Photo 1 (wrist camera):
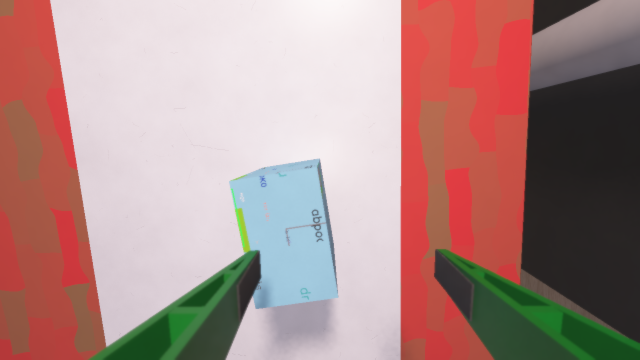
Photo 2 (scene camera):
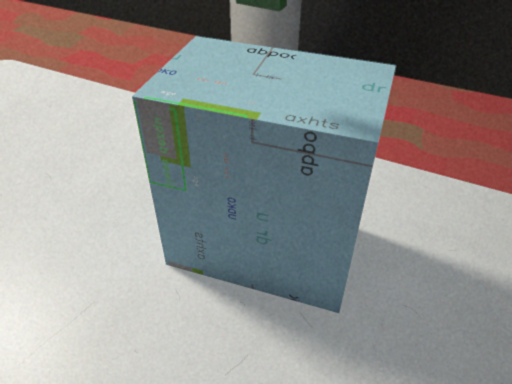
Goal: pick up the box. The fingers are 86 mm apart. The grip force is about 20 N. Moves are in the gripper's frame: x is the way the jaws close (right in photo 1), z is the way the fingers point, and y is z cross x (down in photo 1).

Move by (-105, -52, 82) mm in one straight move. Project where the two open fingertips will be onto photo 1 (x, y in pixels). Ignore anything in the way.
(148, 154) and (258, 153)

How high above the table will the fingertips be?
38 mm

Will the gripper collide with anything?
Yes
